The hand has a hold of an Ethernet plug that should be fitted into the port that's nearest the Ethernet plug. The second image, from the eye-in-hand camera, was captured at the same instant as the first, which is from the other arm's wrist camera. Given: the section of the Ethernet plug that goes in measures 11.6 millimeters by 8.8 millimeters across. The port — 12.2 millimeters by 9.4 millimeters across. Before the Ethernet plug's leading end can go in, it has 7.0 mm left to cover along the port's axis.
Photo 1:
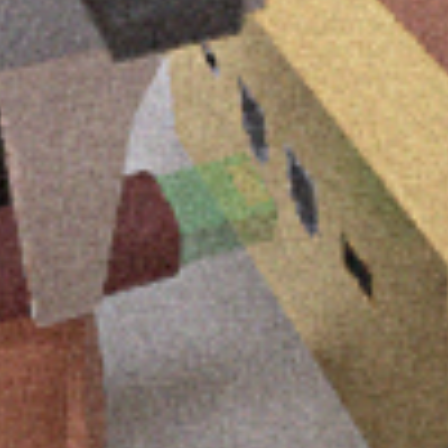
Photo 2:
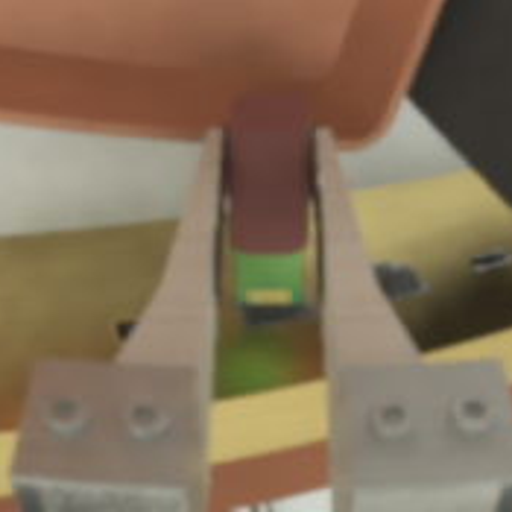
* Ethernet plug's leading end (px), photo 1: (261, 195)
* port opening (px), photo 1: (302, 189)
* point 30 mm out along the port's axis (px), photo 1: (101, 232)
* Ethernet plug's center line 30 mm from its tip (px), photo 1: (61, 250)
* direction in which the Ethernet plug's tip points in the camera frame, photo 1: [0.86, -0.27, 0.42]
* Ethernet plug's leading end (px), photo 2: (269, 291)
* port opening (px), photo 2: (274, 307)
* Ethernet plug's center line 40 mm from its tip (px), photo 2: (269, 120)
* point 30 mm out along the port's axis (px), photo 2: (292, 187)
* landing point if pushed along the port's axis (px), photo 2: (265, 317)
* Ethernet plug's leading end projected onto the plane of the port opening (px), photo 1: (306, 185)

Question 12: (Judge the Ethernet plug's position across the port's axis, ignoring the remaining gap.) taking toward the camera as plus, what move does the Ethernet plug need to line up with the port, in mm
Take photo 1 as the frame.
-3.3 mm

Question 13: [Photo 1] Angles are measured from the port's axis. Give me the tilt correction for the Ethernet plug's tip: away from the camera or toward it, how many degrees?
Toward the camera, 5°

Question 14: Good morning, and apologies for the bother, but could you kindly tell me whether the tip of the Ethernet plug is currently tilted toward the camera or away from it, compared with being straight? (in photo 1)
Away

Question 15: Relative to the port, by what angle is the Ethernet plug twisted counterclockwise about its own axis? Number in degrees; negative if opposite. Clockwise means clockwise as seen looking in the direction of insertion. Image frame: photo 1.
-21

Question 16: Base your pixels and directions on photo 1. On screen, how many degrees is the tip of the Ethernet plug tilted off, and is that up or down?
3°, up

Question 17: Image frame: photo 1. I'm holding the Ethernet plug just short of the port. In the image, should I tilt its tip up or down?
Down

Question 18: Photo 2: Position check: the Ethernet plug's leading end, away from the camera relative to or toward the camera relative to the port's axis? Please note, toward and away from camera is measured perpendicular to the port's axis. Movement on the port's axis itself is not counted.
toward

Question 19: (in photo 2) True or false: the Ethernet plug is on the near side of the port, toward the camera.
True
